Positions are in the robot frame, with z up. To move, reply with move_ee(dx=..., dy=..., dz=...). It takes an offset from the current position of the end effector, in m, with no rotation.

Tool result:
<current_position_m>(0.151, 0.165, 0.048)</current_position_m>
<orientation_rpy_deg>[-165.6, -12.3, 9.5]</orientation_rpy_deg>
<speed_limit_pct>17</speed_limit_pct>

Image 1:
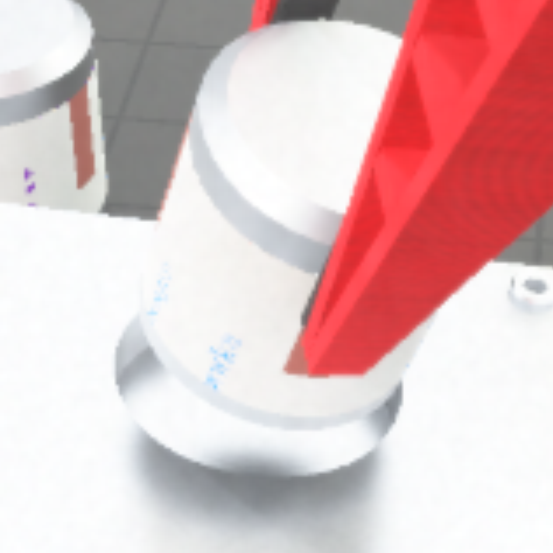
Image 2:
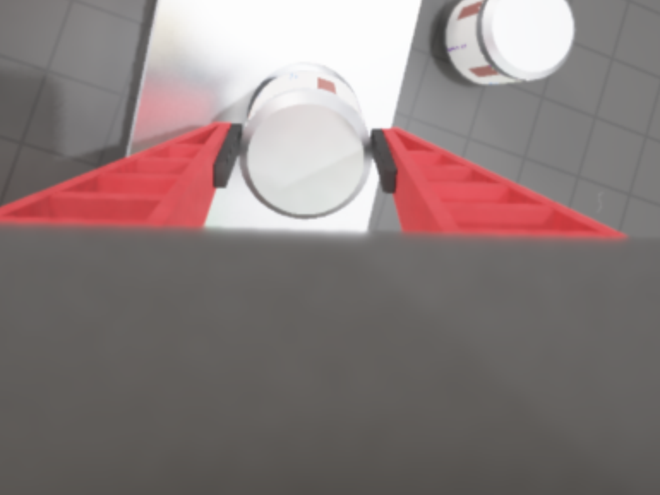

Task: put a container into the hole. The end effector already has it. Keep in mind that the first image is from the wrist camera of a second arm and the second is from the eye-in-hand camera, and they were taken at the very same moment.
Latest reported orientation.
[-165.6, -12.3, 9.5]

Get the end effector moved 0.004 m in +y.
move_ee(dx=0.000, dy=0.004, dz=0.000)
